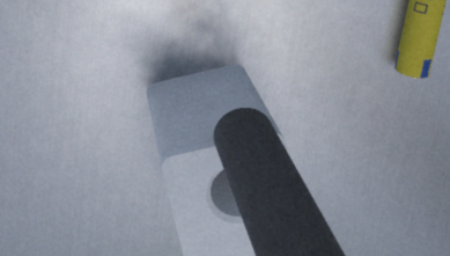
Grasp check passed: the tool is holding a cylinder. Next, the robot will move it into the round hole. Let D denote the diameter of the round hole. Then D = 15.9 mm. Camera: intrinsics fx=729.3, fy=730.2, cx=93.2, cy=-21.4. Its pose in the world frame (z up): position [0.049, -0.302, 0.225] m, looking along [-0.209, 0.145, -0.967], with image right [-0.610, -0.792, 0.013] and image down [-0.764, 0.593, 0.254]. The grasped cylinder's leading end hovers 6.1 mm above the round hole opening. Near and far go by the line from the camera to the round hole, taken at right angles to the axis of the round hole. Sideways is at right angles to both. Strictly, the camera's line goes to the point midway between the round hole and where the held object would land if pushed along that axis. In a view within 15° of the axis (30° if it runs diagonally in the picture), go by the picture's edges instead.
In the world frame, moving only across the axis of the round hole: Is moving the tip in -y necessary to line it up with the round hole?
No
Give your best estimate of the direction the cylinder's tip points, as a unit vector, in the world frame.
[0.00, 0.00, -1.00]
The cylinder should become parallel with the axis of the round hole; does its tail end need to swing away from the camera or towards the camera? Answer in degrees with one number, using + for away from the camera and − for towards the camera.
0
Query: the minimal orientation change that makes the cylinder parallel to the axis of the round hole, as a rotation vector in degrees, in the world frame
[0, 0, 0]
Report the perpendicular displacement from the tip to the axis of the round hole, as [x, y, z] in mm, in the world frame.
[-17.0, 11.1, 0.0]
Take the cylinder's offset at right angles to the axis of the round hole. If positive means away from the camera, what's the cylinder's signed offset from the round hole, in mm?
-19.2 mm
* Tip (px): [243, 135]
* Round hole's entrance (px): [240, 193]
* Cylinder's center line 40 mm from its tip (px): [285, 226]
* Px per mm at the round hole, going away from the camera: 3.3
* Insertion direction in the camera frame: [-0.01, -0.25, 0.97]
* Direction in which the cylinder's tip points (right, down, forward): [-0.01, -0.25, 0.97]
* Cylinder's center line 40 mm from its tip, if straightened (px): [285, 226]
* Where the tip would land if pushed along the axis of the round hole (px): [238, 124]
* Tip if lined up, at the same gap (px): [245, 205]
